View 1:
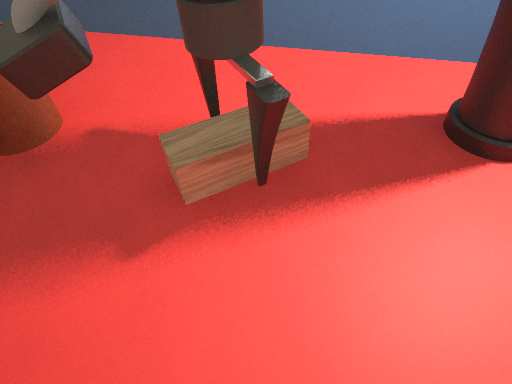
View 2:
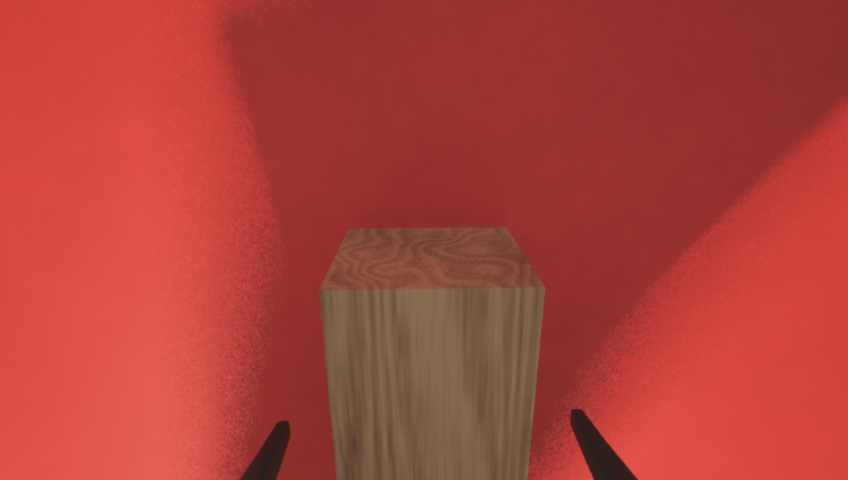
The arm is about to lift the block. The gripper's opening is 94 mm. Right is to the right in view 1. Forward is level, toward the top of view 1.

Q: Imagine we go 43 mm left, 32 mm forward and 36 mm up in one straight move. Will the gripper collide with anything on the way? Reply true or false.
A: true
